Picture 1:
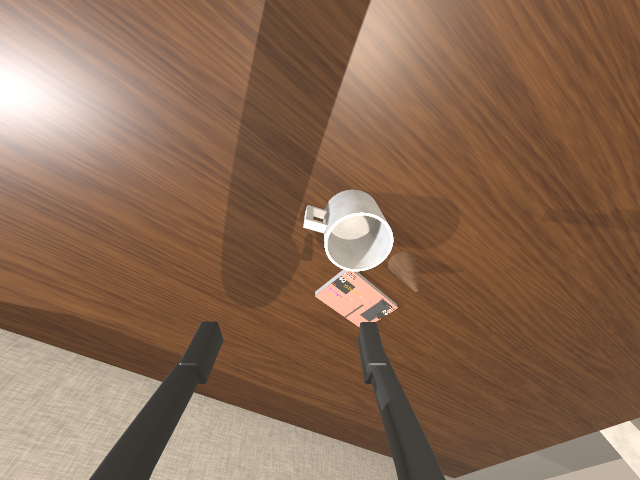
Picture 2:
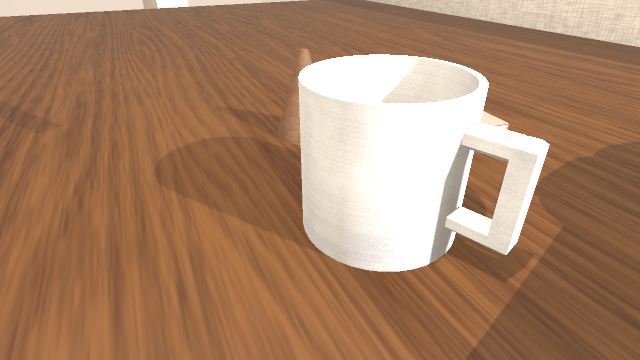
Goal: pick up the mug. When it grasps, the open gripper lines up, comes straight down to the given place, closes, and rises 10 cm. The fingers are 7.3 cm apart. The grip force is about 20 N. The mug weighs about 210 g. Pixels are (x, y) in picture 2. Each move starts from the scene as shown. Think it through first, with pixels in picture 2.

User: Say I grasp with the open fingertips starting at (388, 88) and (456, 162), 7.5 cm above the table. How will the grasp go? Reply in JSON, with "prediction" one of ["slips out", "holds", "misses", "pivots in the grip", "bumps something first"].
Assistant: Way in: clear.
The fingers overlap it by 0.5 cm from their tips.
Width at the pads: 0.4 cm
Once gripped, the pads press on it about 5° from head-on.
Weight: about 210 g
Center of mass: (391, 170), 3.5 cm horizontally from the middle of where it's gripped
The pads can hold that.
Answer: {"prediction": "holds"}

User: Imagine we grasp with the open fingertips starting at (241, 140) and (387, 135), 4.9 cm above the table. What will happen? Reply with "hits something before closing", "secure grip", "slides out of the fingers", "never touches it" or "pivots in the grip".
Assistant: Way in: clear.
The fingers overlap it by 3.1 cm from their tips.
Width at the pads: 0.4 cm
Once gripped, the pads press on it head-on.
Weight: about 210 g
Center of mass: (391, 170), 4.4 cm horizontally from the middle of where it's gripped
The pads can hold that.
Answer: secure grip

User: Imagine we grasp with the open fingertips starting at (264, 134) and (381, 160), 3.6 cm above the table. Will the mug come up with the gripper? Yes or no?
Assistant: Way in: clear.
The fingers overlap it by 4.5 cm from their tips.
Width at the pads: 0.4 cm
Once gripped, the pads press on it head-on.
Weight: about 210 g
Center of mass: (391, 170), 4.5 cm horizontally from the middle of where it's gripped
The pads can hold that.
Answer: Yes
